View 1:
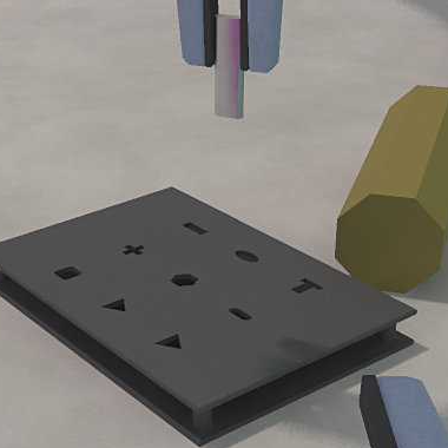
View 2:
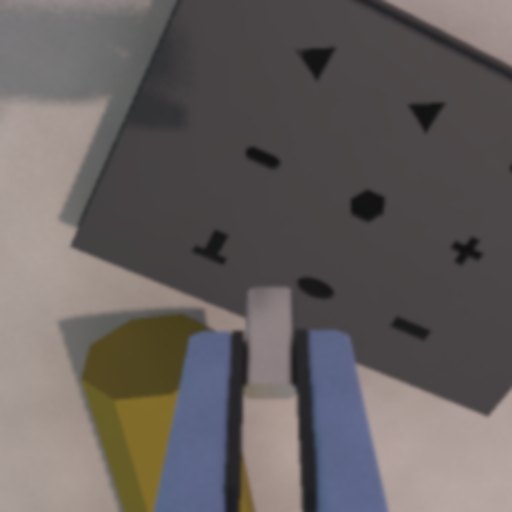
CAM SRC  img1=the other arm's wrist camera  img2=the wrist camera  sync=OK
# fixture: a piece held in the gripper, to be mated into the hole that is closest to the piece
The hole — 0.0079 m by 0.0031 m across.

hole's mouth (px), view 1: (240, 313)
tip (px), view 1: (229, 115)
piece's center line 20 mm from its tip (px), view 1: (229, 35)
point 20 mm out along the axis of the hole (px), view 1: (241, 249)
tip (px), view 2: (270, 294)
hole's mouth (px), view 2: (262, 158)
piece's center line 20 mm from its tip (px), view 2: (269, 371)
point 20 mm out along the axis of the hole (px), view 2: (260, 203)
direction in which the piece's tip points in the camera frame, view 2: [0.01, -0.57, 0.82]
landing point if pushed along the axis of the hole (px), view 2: (272, 139)
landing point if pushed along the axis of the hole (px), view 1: (227, 319)
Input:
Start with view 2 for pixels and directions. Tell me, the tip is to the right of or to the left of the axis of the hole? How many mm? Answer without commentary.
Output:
right, 2 mm
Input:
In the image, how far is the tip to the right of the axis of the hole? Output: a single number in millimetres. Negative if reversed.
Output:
2
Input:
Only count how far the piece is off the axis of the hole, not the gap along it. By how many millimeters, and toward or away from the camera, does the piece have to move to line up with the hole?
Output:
4 mm away from the camera.
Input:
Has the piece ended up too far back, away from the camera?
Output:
No
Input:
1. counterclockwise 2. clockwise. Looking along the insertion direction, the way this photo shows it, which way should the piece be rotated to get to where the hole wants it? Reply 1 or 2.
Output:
2
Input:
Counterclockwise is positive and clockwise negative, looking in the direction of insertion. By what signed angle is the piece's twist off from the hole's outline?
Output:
+27°
